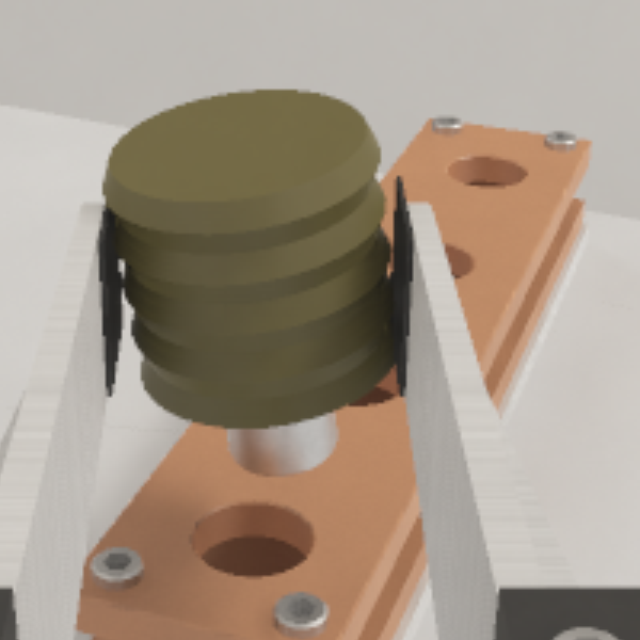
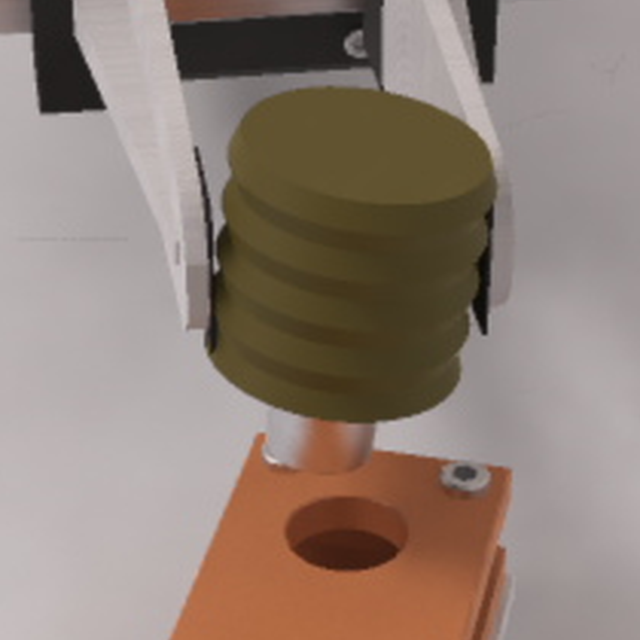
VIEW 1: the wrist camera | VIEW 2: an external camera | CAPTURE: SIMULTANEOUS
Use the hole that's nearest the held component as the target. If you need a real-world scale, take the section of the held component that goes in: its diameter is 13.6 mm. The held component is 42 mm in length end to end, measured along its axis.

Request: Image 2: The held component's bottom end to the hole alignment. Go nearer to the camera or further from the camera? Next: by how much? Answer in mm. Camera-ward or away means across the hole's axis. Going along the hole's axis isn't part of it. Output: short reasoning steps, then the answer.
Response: Image 2: tip at (317, 445), hole at (346, 531)
Image 1: tip at (284, 444), hole at (253, 537)
Let g be the gap along the axis, d the offset away from image 2's camera, and s the offset to the right in image 2
s ≈ -3.8 mm
In image 2 it looks 10.6 mm out along the axis: 0.78 g + 0.62 d = 10.6
In image 1 it looks 11.3 mm out along the axis: 0.79 g - 0.6 d + 0.1 s = 11.3
Solving: g = 14.2 mm, d = -0.8 mm
=> Further, 0.8 mm

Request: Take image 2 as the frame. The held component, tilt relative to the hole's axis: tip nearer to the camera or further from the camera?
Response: Nearer

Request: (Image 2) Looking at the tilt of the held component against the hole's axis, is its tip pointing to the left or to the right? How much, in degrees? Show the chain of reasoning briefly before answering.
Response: Tip at (317, 445)
30 mm back along its center line: (351, 232)
If it were straight, that would be at (319, 237)
The difference has a component of 32.9 px to the right
At about 8.58 px/mm, that's 32.9 / 8.58 = 3.8 mm
Its rear end leans asin(3.8 / 30) = 7° that way, so its tip points to the left
=> Left, 7°
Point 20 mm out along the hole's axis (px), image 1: (253, 405)
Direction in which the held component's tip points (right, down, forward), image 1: [0.13, 0.86, 0.49]
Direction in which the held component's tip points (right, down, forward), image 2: [-0.12, 0.79, 0.61]
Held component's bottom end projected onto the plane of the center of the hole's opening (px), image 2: (317, 534)
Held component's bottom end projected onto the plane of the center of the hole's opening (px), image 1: (283, 536)

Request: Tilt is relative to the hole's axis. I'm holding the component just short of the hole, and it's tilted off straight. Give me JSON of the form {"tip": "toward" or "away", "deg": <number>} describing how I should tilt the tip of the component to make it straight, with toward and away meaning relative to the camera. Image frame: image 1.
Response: {"tip": "toward", "deg": 2}

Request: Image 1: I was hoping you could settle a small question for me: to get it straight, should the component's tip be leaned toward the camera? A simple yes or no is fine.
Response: Yes
